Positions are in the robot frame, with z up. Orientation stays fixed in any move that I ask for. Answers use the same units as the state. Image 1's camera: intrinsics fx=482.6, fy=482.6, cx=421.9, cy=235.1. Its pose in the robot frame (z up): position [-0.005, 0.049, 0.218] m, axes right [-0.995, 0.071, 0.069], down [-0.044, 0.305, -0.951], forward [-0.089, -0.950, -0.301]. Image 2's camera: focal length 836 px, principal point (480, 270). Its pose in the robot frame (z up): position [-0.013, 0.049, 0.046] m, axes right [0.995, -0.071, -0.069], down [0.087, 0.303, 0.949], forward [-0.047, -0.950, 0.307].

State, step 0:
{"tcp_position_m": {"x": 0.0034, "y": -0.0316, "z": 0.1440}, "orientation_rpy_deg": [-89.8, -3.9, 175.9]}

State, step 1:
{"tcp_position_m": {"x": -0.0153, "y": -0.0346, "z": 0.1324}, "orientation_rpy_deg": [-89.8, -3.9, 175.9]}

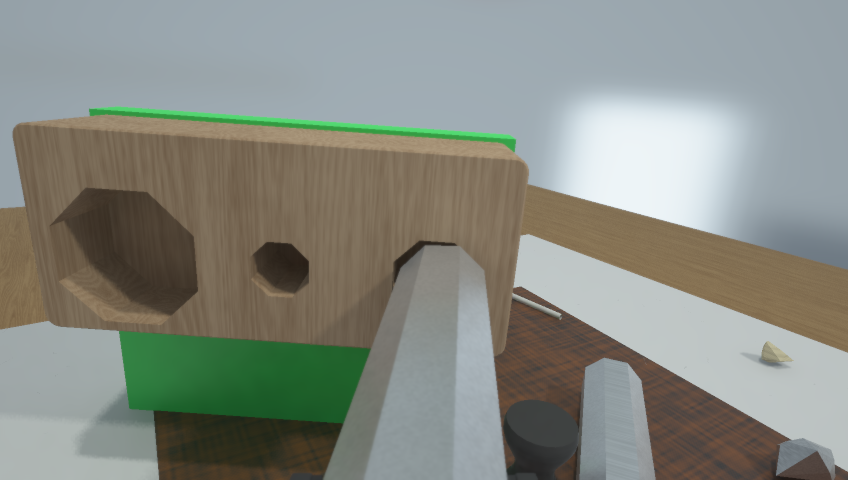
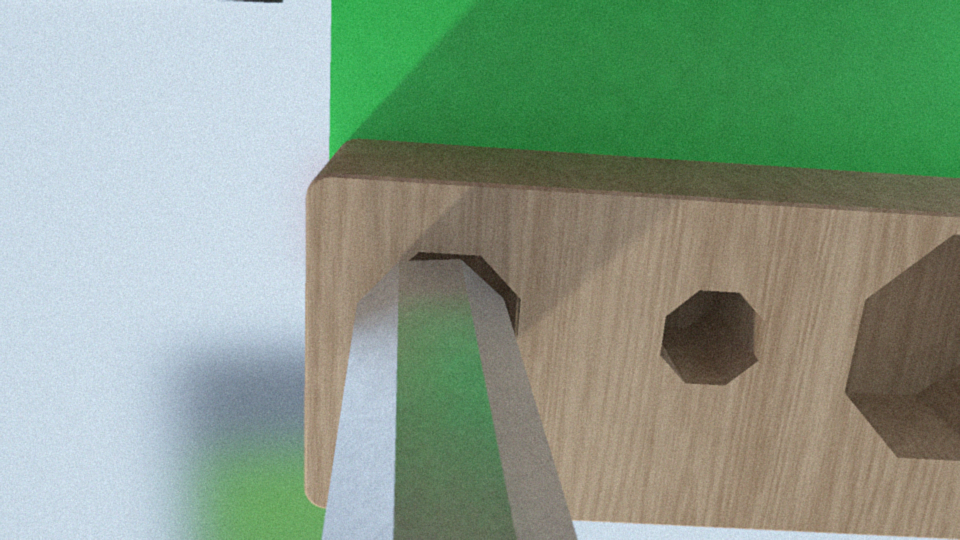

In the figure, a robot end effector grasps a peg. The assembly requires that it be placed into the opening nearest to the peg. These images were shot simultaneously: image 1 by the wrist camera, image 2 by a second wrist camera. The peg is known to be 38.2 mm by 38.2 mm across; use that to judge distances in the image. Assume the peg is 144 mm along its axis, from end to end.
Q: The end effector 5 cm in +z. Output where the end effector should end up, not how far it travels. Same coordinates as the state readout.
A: {"x": -0.0153, "y": -0.0346, "z": 0.1824}

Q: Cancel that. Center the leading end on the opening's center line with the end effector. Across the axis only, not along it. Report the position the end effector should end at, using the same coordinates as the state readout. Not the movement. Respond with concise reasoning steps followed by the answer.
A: Now at {"x": -0.0153, "y": -0.0346, "z": 0.1324}
Move by {"x": 0.0038, "y": -0.0003, "z": -0.0001}
x: -0.0153 + 0.0038 = -0.0115
y: -0.0346 - 0.0003 = -0.0349
z: 0.1324 - 0.0001 = 0.1323
Answer: {"x": -0.0115, "y": -0.0349, "z": 0.1323}

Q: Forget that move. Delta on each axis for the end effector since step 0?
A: {"x": -0.0187, "y": -0.0030, "z": -0.0116}

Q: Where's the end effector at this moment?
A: {"x": -0.0153, "y": -0.0346, "z": 0.1324}
